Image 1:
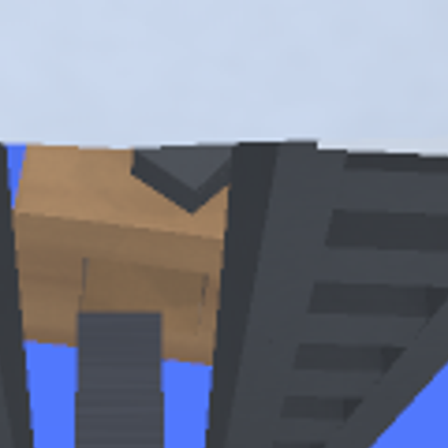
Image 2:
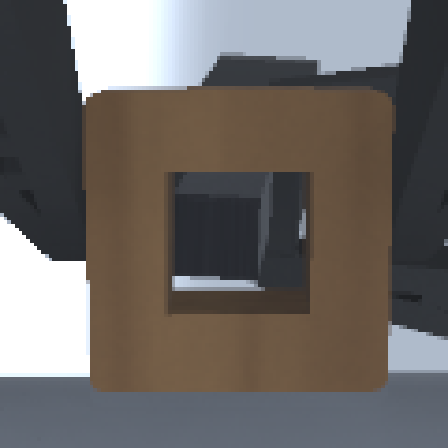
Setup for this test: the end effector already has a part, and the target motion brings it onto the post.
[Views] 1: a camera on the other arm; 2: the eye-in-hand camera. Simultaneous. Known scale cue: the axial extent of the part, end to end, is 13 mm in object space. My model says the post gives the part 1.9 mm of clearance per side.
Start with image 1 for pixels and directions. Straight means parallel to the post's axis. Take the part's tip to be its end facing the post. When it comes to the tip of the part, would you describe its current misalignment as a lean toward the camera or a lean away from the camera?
Away
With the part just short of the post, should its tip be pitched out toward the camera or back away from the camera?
Out toward the camera
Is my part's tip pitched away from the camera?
Yes.
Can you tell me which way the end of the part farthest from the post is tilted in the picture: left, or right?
Right
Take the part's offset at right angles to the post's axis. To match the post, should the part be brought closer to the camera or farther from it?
Farther
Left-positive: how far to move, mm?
2 mm
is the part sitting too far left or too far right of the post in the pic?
too far right
